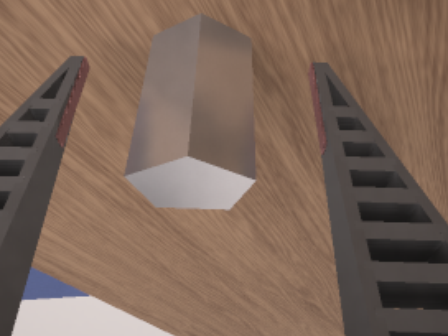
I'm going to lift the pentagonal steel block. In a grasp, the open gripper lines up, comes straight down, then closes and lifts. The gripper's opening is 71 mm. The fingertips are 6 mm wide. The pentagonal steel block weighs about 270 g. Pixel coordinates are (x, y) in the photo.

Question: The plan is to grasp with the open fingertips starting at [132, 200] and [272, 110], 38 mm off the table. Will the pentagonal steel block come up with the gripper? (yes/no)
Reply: yes
